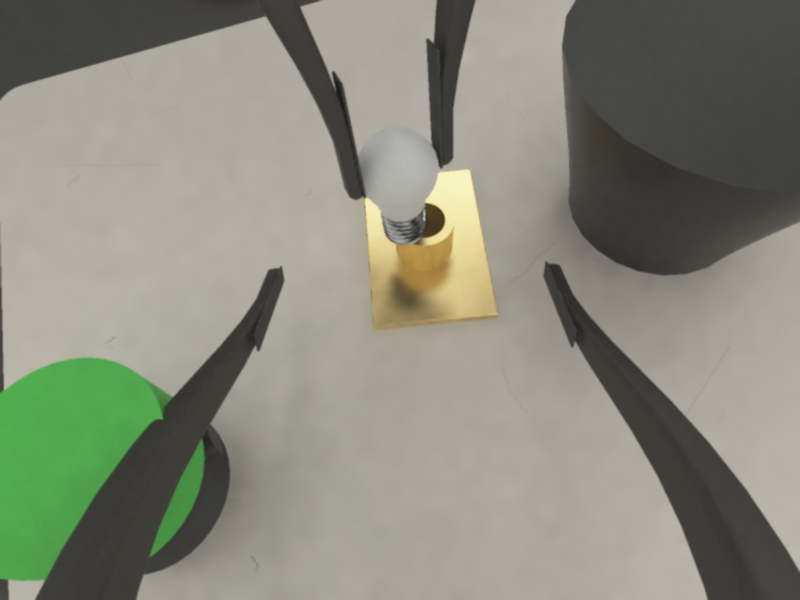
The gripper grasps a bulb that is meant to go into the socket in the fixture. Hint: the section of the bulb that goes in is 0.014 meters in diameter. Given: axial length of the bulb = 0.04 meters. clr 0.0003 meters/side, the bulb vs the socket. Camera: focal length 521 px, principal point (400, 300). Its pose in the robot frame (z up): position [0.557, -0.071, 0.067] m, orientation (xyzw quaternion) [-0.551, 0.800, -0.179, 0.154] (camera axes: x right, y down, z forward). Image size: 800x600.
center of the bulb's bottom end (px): (404, 228)
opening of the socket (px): (423, 220)
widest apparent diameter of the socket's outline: 44 px
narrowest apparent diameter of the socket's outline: 35 px
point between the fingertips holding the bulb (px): (400, 177)
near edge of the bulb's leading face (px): (404, 246)
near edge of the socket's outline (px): (424, 238)
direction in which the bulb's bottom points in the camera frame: [0.07, 0.45, 0.89]
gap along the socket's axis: 2 mm
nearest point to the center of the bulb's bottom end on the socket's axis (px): (423, 217)
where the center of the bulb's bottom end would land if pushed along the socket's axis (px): (404, 231)
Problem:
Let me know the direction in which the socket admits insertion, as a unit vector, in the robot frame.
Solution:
[0.00, 0.00, -1.00]
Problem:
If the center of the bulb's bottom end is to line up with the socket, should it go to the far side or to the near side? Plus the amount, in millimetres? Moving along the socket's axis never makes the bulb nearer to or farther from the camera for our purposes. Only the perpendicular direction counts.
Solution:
4 mm to the far side
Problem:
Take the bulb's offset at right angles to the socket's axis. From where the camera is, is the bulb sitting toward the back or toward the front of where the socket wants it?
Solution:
front
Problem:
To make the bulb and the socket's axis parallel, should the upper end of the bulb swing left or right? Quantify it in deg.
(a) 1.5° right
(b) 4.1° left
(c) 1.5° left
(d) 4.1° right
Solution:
a
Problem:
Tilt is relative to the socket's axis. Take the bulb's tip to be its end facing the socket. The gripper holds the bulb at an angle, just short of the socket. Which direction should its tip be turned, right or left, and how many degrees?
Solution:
Left, 1.5 degrees
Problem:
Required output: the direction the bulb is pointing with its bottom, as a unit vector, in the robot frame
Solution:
[0.00, -0.03, -1.00]
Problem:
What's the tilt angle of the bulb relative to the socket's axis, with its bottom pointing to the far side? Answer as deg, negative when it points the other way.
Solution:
0.5
